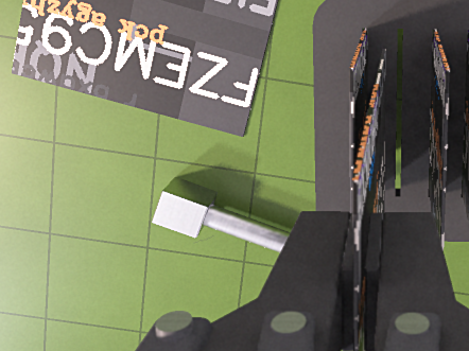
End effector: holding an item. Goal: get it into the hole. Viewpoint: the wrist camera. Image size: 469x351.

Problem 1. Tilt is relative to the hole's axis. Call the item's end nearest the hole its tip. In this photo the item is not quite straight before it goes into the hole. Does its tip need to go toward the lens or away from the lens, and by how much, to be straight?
Away from the lens, 2°
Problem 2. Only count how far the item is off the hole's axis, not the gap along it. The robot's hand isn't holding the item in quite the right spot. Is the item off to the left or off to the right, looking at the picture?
It's off to the left.
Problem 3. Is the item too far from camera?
Yes
